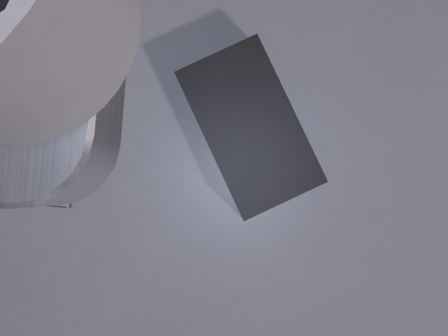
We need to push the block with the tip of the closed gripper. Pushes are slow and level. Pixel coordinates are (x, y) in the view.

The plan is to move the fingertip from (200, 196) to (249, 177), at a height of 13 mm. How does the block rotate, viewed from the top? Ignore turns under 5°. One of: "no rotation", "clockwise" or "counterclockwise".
counterclockwise
